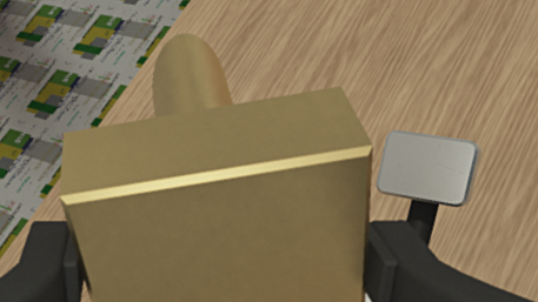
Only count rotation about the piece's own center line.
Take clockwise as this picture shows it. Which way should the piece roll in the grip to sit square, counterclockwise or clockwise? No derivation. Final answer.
clockwise
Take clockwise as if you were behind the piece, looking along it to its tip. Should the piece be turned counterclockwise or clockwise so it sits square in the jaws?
clockwise
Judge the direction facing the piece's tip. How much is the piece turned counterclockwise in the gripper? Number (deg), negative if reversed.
-9
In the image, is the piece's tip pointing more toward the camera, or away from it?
away
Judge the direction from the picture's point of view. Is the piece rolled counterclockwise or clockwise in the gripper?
counterclockwise
